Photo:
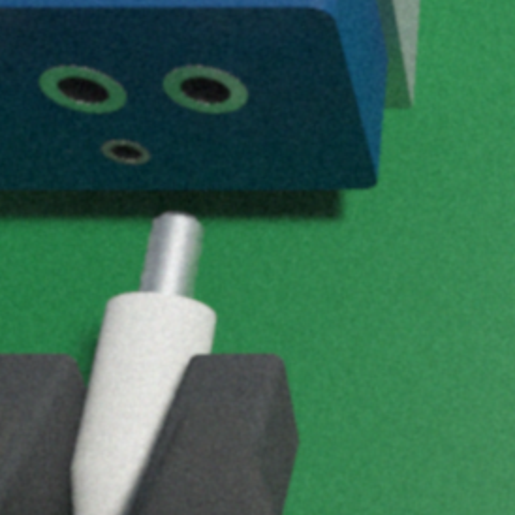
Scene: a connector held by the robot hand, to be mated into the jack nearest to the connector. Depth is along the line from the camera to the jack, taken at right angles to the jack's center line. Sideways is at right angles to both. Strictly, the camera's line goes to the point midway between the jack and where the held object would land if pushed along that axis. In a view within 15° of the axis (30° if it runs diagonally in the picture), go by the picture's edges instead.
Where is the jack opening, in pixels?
(205, 90)
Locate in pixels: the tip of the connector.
(179, 220)
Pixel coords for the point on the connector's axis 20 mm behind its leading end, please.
(145, 396)
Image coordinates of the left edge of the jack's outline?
(179, 85)
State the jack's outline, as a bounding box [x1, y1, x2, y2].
[179, 75, 231, 103]
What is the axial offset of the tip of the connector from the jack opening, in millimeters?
17.8
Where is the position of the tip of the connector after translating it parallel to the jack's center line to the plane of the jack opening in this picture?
(204, 88)
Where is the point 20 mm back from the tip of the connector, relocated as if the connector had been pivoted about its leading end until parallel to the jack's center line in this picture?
(145, 396)
